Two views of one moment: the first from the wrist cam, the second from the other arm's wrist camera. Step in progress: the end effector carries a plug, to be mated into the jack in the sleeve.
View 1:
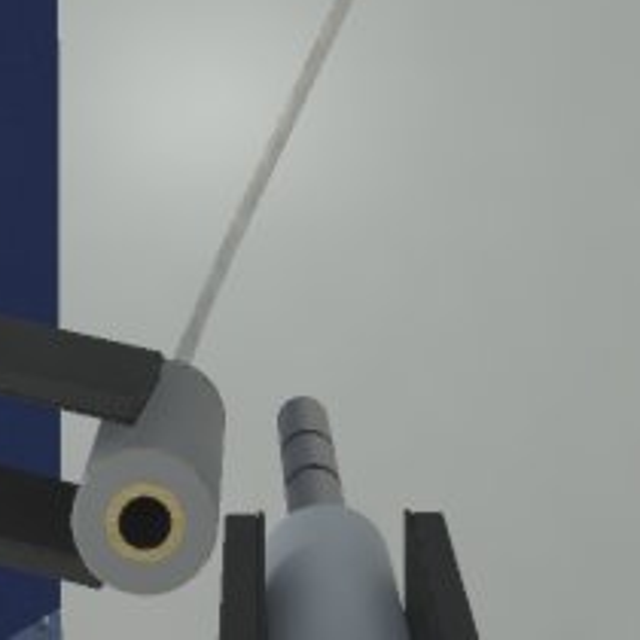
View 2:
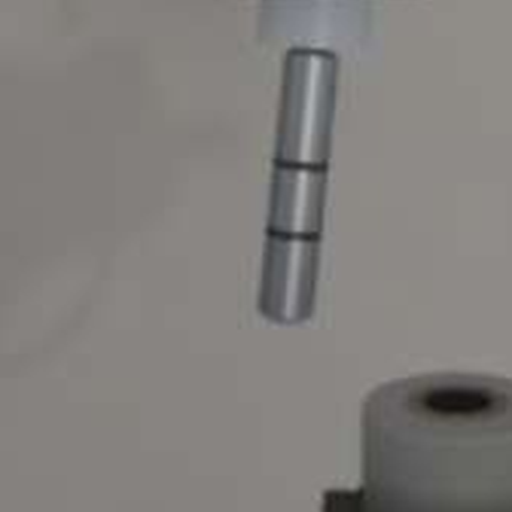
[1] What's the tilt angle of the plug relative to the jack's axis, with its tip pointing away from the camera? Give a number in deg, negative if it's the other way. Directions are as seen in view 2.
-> -3

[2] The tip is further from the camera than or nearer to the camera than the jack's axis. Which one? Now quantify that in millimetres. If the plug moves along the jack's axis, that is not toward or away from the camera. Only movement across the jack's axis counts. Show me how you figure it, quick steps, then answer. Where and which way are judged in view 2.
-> View 2: tip at (284, 320), jack at (456, 402)
View 1: tip at (301, 416), jack at (144, 522)
Let g be the gap along the axis, d the offset away from view 2's camera, and s the offset to the right in view 2
s ≈ -17.8 mm
In view 2 it looks 8.2 mm out along the axis: 0.95 g + 0.32 d + 0.02 s = 8.2
In view 1 it looks 16.7 mm across the axis (right is positive): 1.0 d + 0.02 s = 16.7
Solving: g = 3.3 mm, d = 17.1 mm
=> Further, 17.1 mm

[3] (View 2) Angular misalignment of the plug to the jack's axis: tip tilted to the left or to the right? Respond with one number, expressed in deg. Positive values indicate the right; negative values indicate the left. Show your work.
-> Tip at (284, 320)
30 mm back along its center line: (312, 47)
If it were straight, that would be at (283, 47)
The difference has a component of 28.2 px to the right
At about 8.77 px/mm, that's 28.2 / 8.77 = 3.2 mm
Its rear end leans asin(3.2 / 30) = 6° that way, so its tip points to the left
=> -6
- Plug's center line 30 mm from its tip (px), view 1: (325, 566)
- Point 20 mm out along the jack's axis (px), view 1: (128, 608)
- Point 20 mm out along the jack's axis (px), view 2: (453, 192)
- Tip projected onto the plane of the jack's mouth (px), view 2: (284, 350)
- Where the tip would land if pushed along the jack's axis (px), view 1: (301, 406)

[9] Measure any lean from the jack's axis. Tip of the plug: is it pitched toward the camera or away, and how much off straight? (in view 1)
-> Toward, 6°
